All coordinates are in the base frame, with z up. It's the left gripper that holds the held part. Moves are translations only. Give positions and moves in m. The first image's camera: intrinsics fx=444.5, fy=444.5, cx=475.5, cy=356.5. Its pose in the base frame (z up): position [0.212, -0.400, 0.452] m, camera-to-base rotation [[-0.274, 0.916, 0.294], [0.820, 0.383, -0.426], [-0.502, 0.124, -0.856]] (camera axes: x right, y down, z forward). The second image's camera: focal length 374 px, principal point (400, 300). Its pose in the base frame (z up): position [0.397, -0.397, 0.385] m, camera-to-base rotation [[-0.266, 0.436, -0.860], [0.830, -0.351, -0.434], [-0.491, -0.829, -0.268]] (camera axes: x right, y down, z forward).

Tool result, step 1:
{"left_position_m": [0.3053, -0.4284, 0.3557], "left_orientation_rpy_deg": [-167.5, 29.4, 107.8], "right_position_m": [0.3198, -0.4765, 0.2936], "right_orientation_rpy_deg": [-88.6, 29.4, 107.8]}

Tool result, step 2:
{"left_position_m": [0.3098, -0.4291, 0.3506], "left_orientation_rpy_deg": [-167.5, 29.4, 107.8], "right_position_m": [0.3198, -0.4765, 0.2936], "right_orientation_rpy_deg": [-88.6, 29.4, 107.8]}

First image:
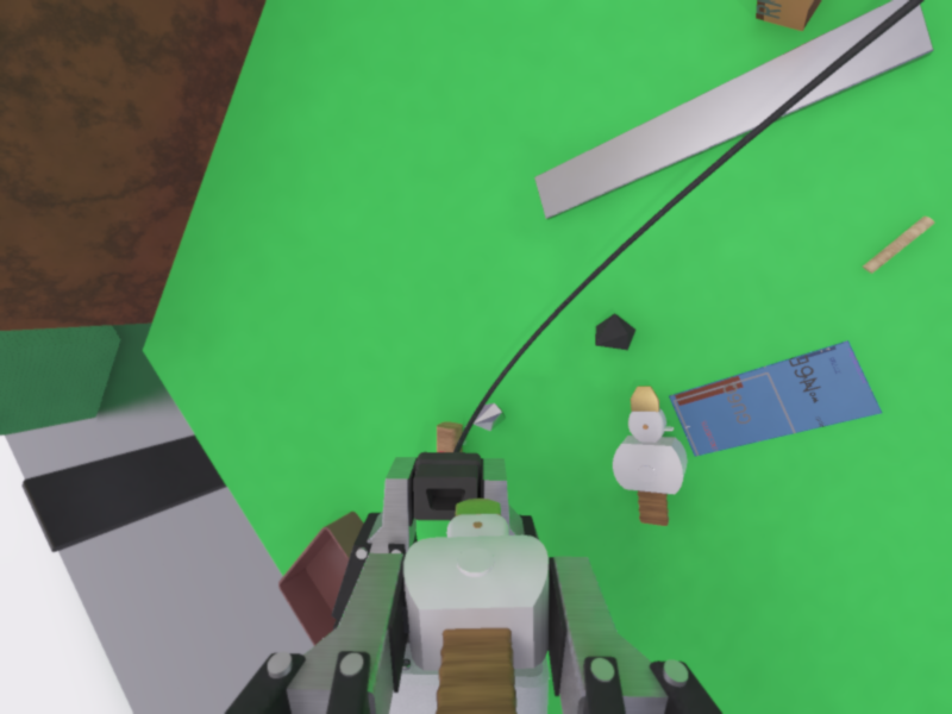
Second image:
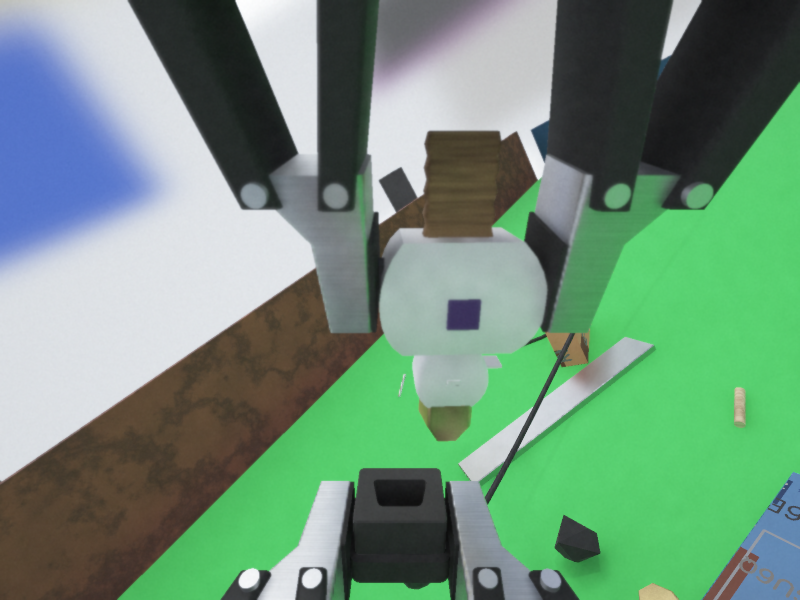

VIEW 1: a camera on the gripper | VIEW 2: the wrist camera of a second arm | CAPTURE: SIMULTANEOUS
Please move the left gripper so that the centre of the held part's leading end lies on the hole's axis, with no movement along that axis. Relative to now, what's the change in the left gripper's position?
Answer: [0.0101, -0.0097, 0.0067]
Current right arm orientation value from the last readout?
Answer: [-88.6, 29.4, 107.8]
